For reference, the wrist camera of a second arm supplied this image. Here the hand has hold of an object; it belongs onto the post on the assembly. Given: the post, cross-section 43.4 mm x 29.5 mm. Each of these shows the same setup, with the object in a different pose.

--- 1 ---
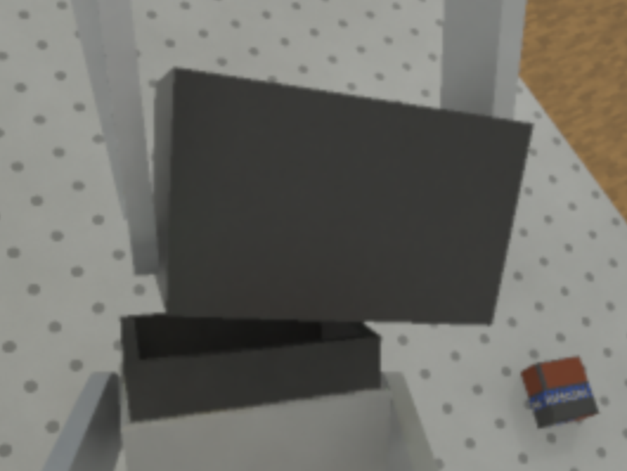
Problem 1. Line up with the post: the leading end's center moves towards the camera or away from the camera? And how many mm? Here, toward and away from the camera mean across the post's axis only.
Away, 12 mm
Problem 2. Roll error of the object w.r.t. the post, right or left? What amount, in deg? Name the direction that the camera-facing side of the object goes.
0°
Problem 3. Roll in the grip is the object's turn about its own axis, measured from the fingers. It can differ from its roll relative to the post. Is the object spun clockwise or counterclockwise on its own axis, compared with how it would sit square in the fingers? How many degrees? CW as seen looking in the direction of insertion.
0°
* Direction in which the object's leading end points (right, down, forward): [-0.12, 0.94, 0.33]

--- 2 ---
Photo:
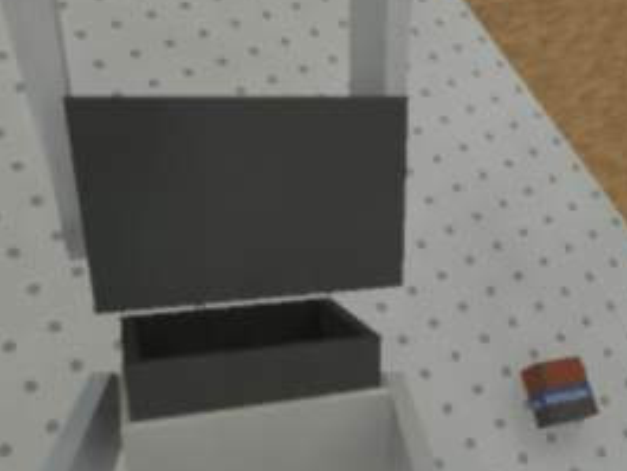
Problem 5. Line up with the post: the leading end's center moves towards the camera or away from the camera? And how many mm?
0 mm
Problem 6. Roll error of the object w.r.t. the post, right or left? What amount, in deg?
0°
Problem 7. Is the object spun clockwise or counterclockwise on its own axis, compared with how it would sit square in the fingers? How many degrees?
0°
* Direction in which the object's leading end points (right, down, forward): [0.01, 0.93, 0.36]

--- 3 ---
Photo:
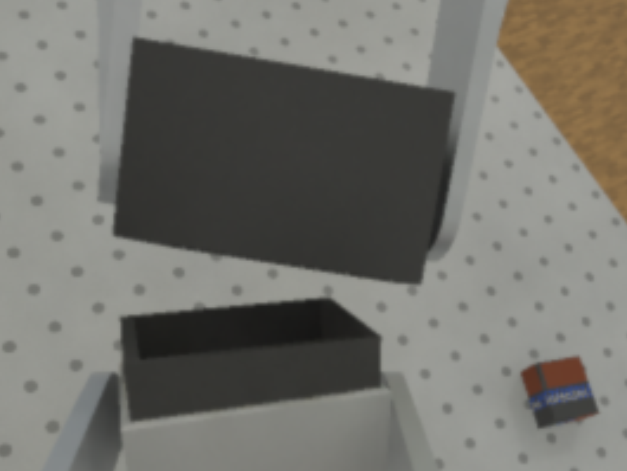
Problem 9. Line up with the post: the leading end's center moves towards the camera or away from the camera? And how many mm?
Towards, 2 mm
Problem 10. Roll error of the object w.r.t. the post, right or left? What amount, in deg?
Left, 18°
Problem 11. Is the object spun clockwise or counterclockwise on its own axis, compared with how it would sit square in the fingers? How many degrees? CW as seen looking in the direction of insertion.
Clockwise, 18°
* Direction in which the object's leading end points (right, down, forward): [-0.16, 0.98, 0.15]

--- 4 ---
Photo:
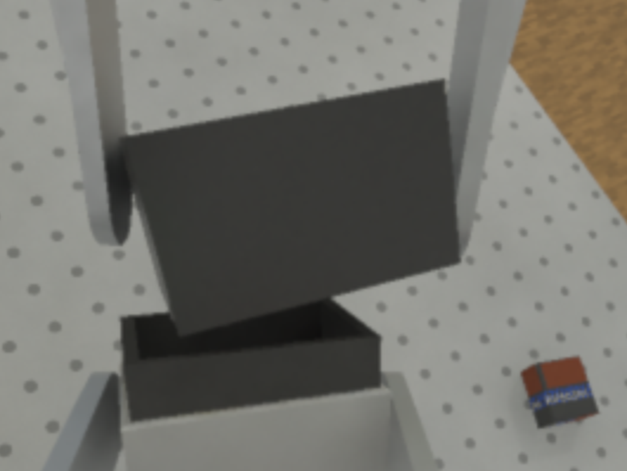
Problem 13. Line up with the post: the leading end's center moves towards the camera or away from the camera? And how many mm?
Towards, 2 mm
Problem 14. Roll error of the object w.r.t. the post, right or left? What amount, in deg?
Right, 1°
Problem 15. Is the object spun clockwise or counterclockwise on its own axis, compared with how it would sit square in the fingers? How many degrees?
Counterclockwise, 16°
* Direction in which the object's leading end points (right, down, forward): [0.16, 0.91, 0.39]

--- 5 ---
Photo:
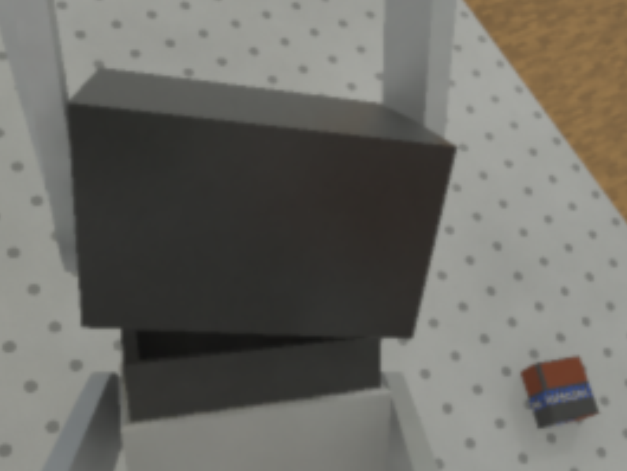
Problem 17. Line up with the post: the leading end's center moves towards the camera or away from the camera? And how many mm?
Away, 7 mm
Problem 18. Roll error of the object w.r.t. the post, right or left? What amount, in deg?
Left, 6°
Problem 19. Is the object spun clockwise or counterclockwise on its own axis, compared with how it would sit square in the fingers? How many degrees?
Clockwise, 7°
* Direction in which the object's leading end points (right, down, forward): [-0.14, 0.86, 0.50]

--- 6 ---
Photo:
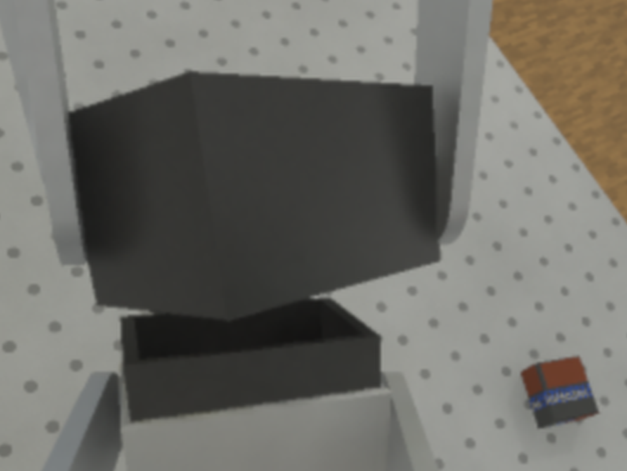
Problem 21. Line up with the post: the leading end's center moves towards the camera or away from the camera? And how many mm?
Away, 7 mm
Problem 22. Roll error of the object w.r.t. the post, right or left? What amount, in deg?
Right, 29°
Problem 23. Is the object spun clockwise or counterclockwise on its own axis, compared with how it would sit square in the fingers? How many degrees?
Counterclockwise, 29°
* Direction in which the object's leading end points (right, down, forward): [0.10, 0.95, 0.29]

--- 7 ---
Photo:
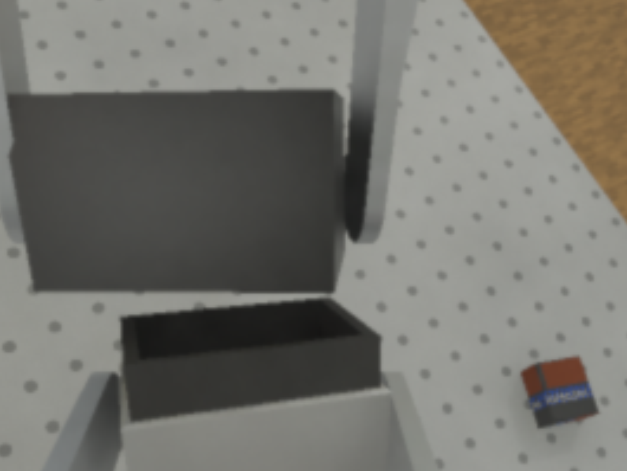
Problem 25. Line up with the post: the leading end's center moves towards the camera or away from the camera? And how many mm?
Towards, 4 mm
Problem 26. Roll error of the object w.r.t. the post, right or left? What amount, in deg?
Left, 22°
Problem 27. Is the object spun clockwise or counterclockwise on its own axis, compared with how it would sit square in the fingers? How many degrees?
Clockwise, 16°
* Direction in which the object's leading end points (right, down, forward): [0.01, 0.93, 0.36]

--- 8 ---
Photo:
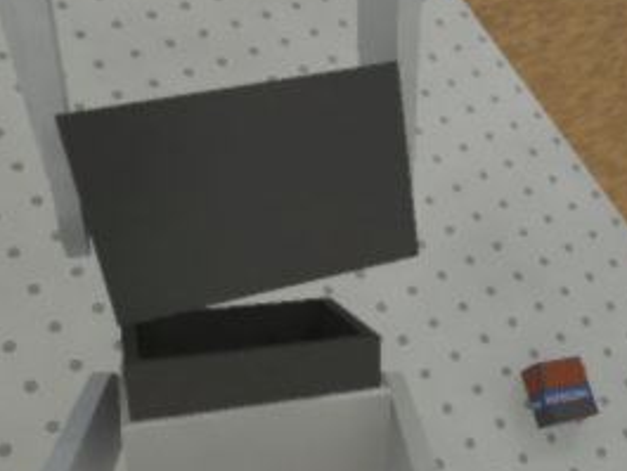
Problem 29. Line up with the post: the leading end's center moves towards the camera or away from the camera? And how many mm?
Away, 1 mm
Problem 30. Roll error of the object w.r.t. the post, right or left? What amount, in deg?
0°
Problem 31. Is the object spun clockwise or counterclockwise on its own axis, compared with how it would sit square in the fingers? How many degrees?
0°
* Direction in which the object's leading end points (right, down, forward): [0.16, 0.91, 0.37]
